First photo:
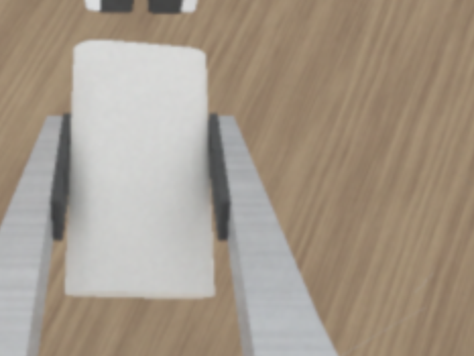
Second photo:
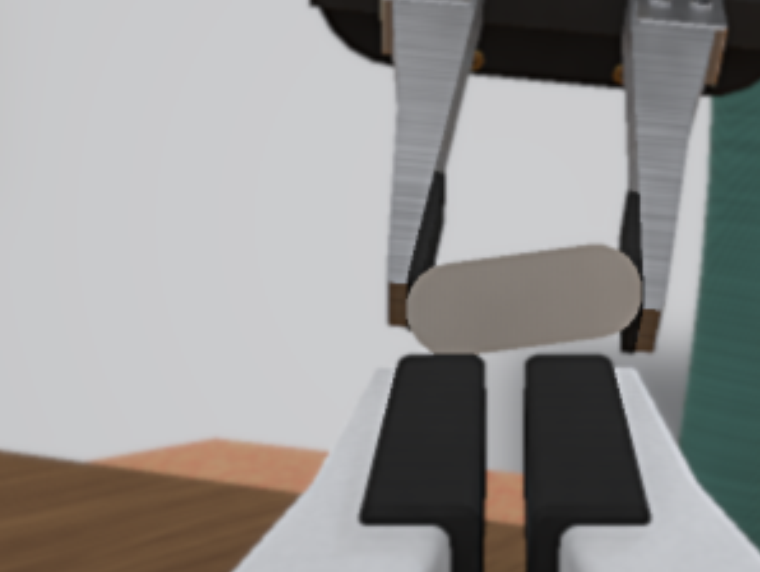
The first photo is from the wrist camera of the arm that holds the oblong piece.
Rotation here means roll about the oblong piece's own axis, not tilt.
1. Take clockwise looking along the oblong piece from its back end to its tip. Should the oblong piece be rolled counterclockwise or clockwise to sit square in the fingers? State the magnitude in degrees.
Counterclockwise, 13.4°
